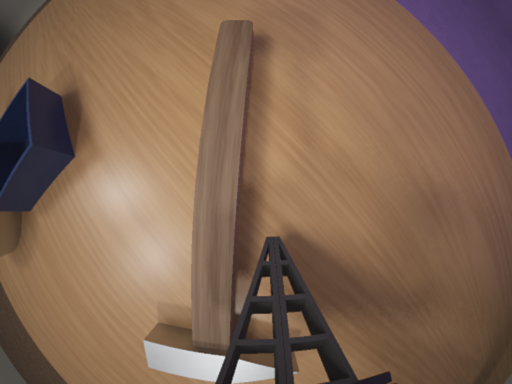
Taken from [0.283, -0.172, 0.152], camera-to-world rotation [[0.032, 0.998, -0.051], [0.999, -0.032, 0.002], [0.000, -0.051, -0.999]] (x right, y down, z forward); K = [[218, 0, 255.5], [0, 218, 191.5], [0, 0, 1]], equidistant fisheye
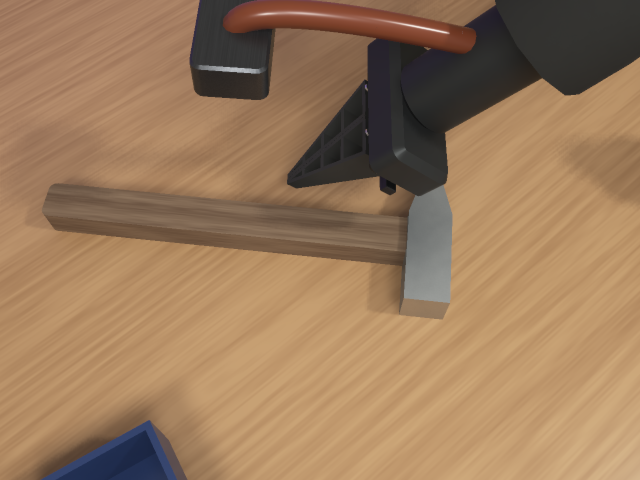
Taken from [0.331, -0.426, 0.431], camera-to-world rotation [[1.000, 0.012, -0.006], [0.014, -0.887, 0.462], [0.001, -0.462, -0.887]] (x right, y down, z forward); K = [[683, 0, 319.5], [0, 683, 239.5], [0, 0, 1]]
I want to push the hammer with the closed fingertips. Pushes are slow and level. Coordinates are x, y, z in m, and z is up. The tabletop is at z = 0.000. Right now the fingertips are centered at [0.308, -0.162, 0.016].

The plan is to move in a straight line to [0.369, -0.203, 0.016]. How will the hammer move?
It slides, and turns counterclockwise by about 10° (seen from above).
